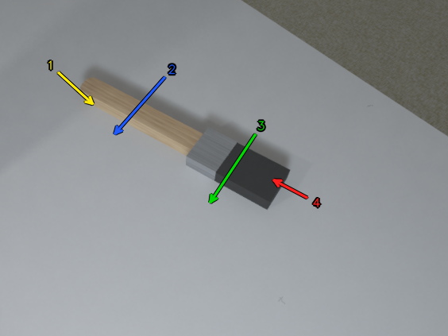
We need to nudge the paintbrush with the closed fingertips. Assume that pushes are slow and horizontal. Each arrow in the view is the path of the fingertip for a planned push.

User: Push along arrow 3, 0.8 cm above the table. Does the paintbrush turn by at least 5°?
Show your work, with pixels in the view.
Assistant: The push goes from (255, 134) to (210, 201).
In the view, it goes mostly down.
The center of mass is at (188, 141).
The push's line passes right of the center of mass.
Pushing down, right of the center of mass, turns it clockwise.
Answer: Yes
